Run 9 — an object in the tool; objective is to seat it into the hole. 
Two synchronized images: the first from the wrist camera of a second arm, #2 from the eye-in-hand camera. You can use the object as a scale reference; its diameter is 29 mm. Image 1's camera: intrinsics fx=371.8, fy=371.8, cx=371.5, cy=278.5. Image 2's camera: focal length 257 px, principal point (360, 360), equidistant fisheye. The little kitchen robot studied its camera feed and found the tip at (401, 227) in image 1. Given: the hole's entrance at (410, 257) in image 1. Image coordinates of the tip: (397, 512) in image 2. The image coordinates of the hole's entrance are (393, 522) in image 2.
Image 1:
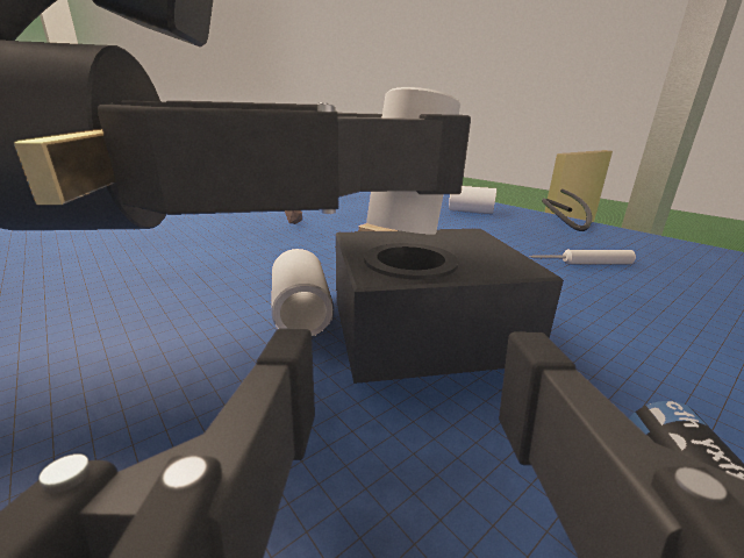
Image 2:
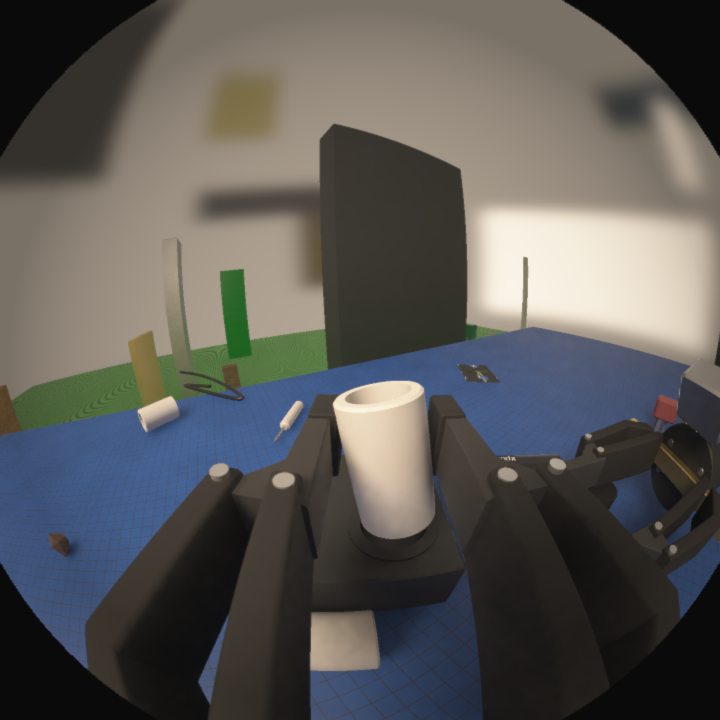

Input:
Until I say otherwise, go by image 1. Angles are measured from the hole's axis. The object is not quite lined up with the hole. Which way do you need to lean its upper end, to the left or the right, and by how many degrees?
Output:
To the left, 6°
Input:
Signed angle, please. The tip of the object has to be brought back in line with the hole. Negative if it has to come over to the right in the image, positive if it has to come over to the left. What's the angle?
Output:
-6°
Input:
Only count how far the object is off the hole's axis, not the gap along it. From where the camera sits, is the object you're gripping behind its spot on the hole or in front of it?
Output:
In front
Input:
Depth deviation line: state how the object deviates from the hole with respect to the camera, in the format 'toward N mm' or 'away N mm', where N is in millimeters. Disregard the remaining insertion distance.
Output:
toward 1.7 mm
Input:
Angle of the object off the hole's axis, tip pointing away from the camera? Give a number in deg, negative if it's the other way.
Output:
-11
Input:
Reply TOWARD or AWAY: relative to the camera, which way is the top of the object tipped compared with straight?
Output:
AWAY
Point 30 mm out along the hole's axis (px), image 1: (415, 186)
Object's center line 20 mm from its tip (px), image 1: (409, 177)
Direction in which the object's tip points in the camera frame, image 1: [-0.15, 0.96, 0.23]
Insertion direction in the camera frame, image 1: [-0.02, 0.92, 0.40]
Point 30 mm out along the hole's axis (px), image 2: (397, 473)
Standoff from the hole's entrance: 13.4 mm
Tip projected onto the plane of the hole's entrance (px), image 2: (395, 531)
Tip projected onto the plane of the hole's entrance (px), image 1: (399, 258)
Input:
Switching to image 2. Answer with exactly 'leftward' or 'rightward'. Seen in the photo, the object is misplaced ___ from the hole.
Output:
rightward
